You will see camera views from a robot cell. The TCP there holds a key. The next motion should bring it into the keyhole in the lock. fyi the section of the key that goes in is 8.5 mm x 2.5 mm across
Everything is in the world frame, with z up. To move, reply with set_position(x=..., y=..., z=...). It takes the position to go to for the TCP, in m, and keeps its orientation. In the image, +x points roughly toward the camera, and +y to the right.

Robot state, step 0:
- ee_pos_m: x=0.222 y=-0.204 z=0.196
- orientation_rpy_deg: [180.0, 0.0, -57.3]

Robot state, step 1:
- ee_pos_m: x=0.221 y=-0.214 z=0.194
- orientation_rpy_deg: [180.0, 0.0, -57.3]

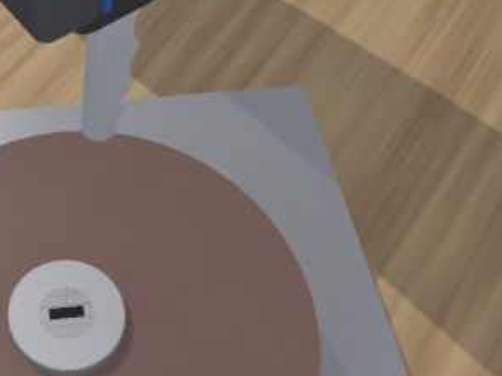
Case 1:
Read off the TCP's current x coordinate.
0.221 m
